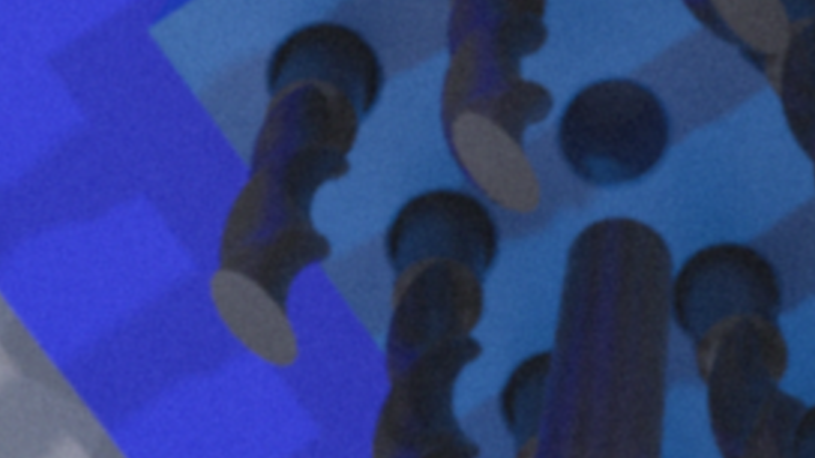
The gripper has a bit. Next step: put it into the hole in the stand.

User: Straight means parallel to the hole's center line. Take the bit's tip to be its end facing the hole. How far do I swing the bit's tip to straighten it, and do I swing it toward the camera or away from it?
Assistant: 6°, away from the camera
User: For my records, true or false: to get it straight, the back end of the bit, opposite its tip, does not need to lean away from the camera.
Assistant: True
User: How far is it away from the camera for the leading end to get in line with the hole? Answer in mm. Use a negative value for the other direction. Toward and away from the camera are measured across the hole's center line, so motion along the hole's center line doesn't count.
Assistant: 2
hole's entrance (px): (614, 133)
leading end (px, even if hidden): (620, 260)
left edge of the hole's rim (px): (560, 141)
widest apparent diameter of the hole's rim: 109 px
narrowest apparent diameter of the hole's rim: 103 px
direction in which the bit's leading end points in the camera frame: [0.09, -0.36, 0.93]
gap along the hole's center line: 52 mm
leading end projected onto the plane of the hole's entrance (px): (599, 118)
